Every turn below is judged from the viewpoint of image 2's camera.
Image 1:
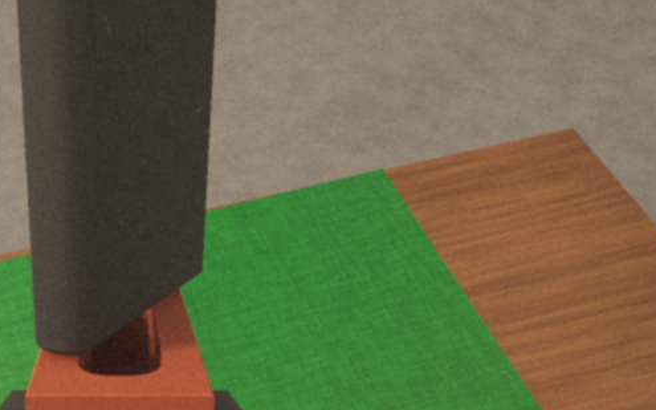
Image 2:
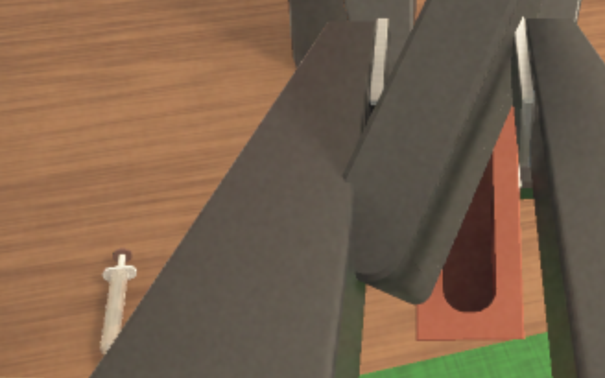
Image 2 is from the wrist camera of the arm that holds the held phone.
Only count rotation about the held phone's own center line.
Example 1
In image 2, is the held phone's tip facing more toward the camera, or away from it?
away

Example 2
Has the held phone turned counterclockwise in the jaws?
no
